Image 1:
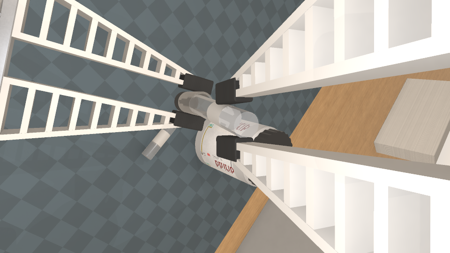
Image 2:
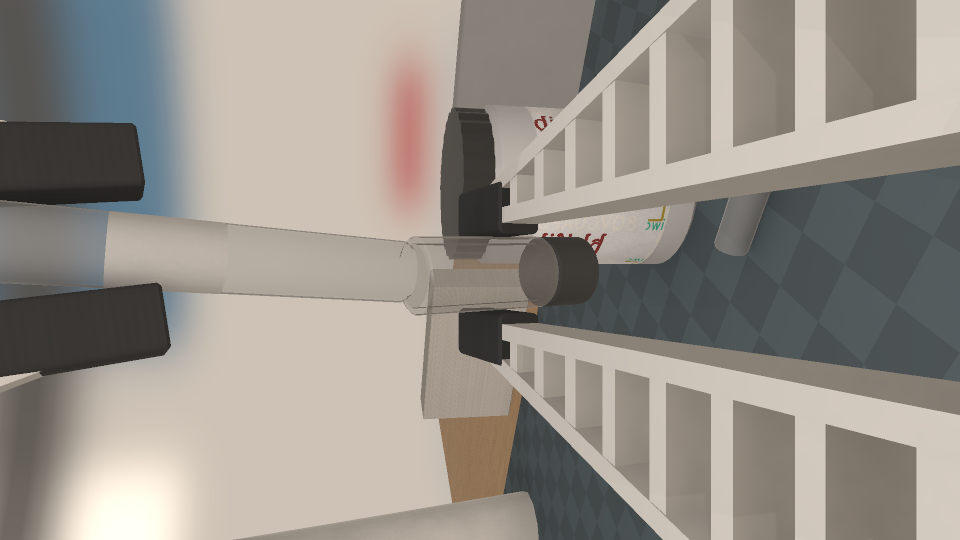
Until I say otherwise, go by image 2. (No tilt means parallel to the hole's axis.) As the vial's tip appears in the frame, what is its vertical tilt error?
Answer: Tip tilted down
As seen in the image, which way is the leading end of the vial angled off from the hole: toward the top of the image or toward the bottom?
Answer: bottom
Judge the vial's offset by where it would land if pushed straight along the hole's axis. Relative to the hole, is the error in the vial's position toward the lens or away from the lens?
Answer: Toward the lens
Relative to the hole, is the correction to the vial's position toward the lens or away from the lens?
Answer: Away from the lens
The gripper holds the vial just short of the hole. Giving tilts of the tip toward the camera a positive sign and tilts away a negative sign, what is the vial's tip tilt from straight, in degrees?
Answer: +2°
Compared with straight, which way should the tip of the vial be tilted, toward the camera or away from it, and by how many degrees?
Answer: Away from the camera, 2°
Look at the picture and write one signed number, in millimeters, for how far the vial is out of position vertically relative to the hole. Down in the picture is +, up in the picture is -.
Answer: -0.8 mm
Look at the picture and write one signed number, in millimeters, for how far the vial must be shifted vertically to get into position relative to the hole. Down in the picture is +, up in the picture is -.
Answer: +0.8 mm
